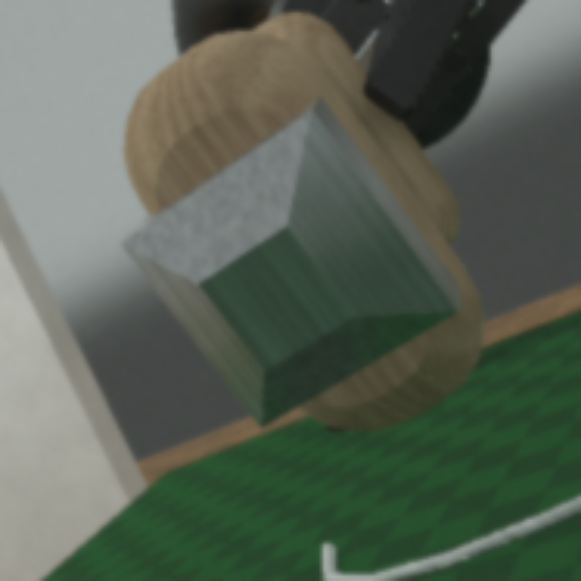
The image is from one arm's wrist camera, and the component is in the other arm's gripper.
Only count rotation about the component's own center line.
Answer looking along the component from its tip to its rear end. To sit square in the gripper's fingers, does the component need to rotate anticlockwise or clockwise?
anticlockwise
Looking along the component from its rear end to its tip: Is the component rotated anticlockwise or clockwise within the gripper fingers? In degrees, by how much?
17.6 degrees anticlockwise
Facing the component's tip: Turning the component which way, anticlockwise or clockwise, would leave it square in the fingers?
anticlockwise
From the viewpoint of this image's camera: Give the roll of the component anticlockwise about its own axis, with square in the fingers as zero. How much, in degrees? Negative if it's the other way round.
-17.6
